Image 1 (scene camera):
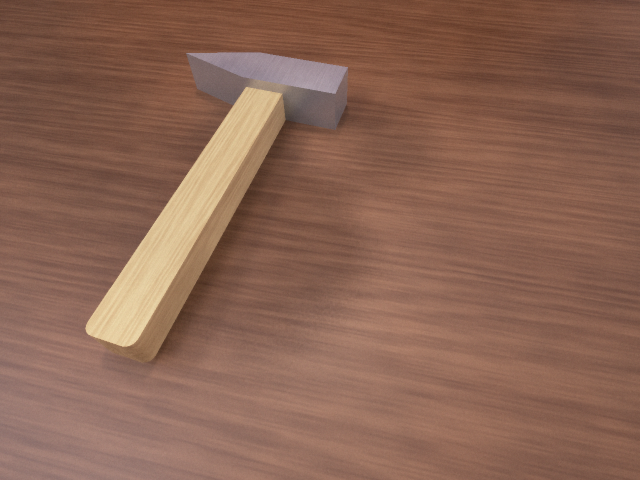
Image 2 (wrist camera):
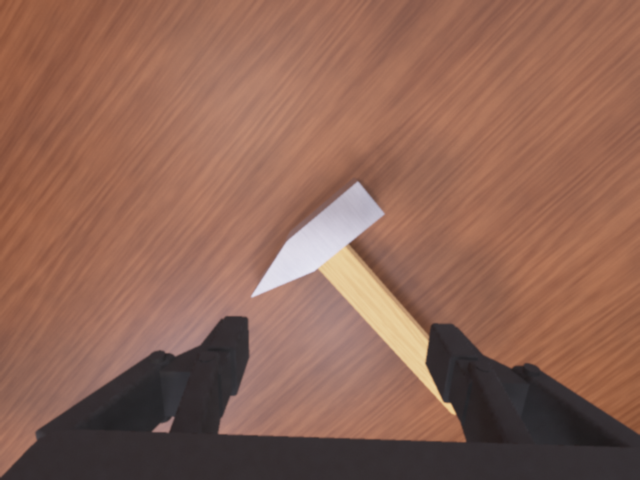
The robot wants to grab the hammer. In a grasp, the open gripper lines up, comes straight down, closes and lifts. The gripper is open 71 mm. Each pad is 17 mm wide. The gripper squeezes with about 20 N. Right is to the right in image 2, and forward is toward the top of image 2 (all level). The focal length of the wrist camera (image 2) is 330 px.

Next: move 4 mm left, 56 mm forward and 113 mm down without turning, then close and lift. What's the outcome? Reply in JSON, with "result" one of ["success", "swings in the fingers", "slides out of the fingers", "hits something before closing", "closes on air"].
{"result": "slides out of the fingers"}
